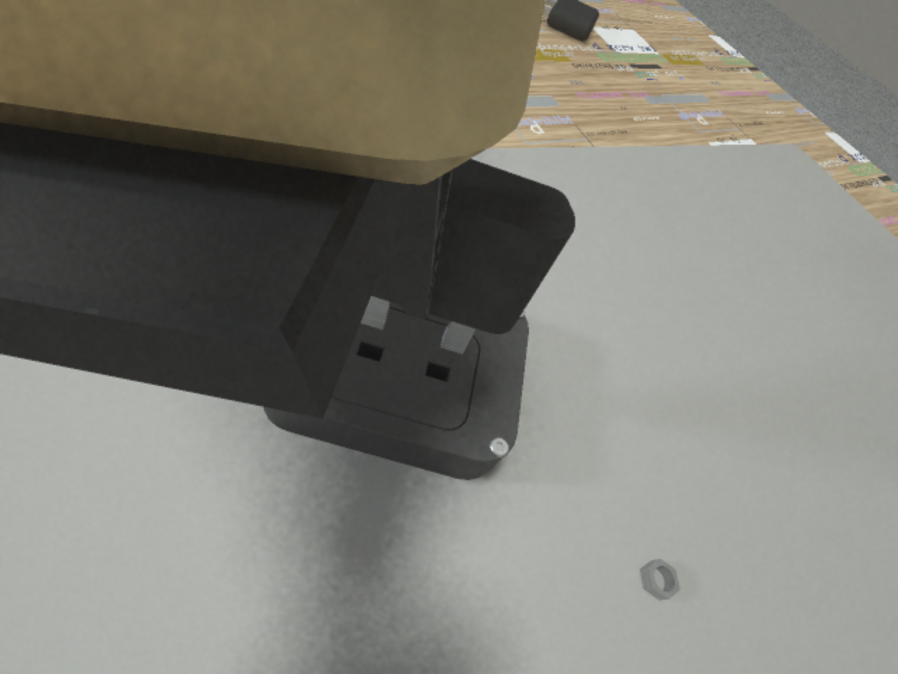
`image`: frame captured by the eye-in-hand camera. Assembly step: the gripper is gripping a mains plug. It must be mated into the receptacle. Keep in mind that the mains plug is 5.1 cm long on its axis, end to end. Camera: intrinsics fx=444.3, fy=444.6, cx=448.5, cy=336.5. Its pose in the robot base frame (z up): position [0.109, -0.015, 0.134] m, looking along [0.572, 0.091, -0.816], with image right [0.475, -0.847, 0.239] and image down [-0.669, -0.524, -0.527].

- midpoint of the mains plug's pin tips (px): (413, 333)
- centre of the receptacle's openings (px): (405, 361)
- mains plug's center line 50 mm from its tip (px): (464, 176)
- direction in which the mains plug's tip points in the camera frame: [-0.25, 0.56, 0.79]
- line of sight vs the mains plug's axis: 36.2°
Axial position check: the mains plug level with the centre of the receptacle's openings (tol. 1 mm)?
no
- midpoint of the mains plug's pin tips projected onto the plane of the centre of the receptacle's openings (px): (400, 371)
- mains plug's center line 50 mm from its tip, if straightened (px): (462, 181)
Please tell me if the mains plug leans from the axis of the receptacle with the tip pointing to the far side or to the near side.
near side
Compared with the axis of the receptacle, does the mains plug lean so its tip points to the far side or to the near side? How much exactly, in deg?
near side, 2.1°
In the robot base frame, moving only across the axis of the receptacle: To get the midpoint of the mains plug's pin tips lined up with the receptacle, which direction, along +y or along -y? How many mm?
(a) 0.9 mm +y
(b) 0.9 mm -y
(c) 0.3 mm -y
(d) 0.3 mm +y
a
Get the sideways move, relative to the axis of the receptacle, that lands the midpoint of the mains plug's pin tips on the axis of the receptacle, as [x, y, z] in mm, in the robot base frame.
[3.8, 0.9, 0.0]
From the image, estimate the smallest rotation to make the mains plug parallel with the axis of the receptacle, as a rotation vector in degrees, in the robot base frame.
[1, -2, 0]
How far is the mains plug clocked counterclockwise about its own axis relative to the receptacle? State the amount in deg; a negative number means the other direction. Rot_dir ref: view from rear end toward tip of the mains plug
0.0
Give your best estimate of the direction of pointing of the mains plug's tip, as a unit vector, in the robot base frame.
[-0.04, -0.01, -1.00]
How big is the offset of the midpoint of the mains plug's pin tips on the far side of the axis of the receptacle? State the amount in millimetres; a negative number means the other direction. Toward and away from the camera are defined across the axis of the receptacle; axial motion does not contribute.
-3.9
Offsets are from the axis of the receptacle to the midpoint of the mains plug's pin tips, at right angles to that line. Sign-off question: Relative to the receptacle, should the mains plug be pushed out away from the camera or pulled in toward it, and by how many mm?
Out away from the camera, 3.9 mm
